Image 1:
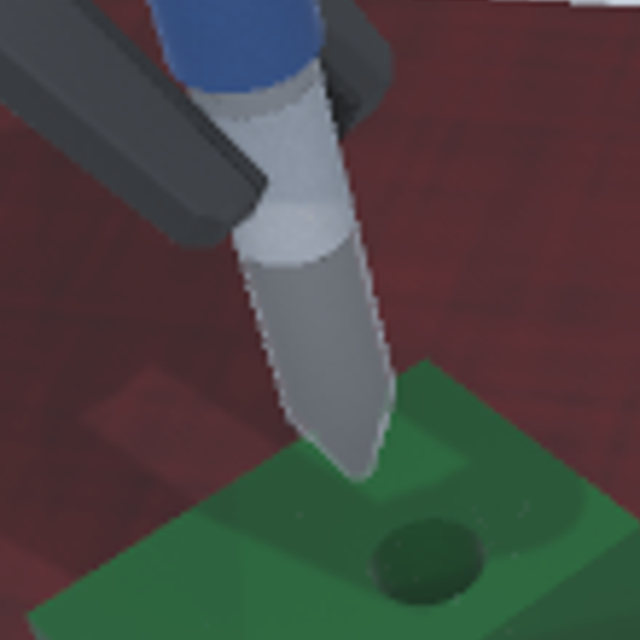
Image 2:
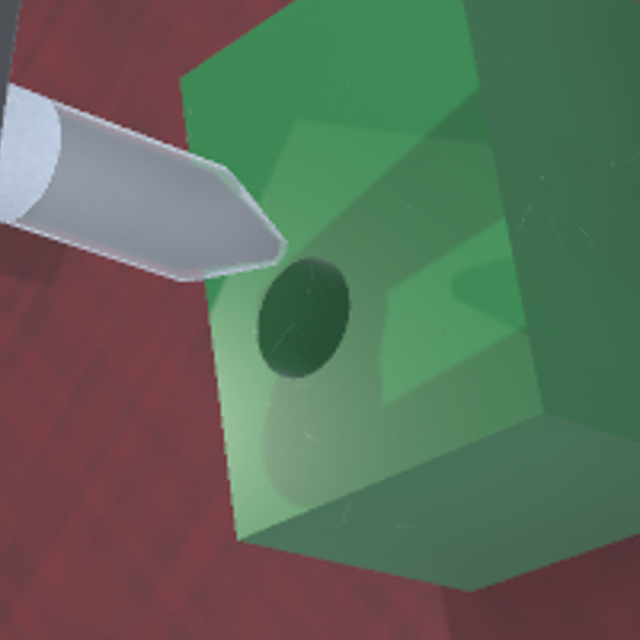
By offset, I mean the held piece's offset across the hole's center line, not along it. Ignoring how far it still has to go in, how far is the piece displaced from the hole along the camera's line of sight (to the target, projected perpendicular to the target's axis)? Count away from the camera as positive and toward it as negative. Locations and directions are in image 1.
+5.3 mm
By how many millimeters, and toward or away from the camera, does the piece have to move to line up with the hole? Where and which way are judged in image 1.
5.3 mm toward the camera.
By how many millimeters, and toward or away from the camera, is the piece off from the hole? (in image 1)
5.3 mm away from the camera.
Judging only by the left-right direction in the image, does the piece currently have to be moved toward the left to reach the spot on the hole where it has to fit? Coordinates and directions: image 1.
No
